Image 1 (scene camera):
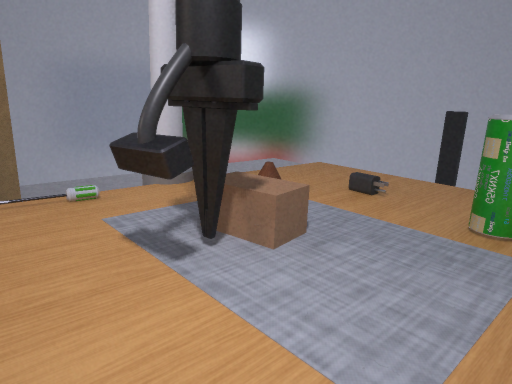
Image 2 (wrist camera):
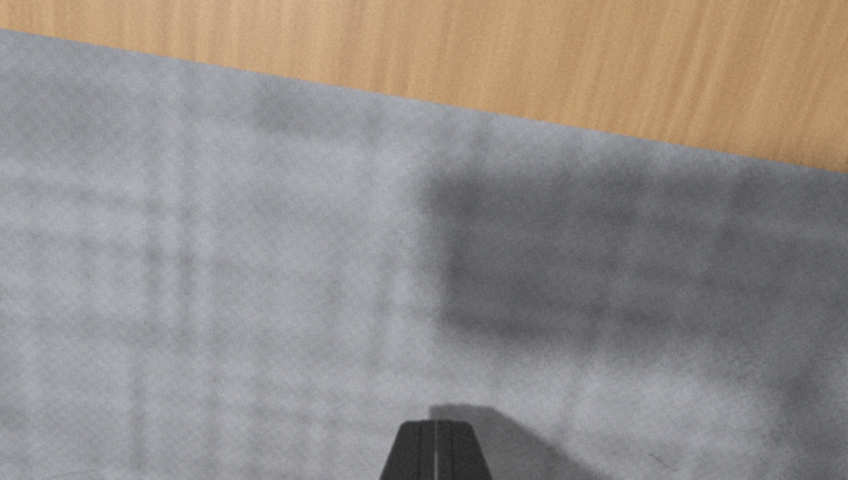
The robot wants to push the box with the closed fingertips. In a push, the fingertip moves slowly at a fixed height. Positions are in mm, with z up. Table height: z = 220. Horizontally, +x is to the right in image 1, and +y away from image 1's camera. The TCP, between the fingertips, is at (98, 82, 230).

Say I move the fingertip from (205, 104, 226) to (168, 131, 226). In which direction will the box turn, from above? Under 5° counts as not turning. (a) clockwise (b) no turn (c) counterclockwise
c
